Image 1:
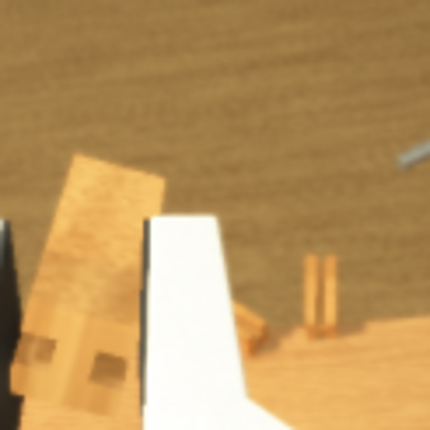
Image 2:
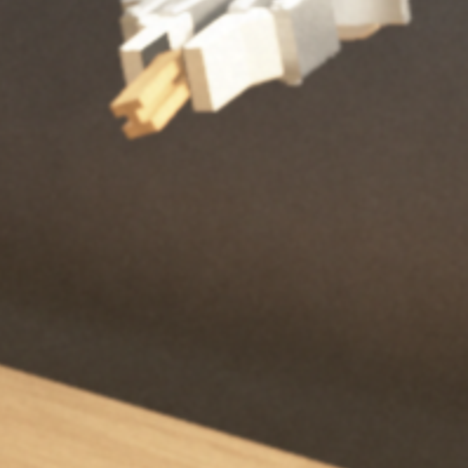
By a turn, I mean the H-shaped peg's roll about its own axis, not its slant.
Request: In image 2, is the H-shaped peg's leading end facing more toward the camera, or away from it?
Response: toward

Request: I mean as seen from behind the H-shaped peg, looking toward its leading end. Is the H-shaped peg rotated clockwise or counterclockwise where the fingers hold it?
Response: clockwise
